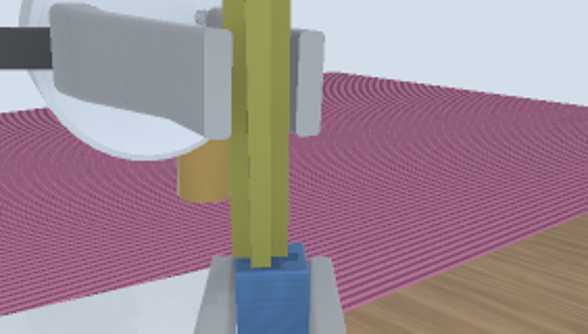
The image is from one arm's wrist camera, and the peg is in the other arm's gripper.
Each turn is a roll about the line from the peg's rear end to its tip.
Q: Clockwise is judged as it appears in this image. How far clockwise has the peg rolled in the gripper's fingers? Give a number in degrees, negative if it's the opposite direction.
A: 16.4
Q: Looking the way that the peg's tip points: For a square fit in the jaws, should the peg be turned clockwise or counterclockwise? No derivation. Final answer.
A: counterclockwise
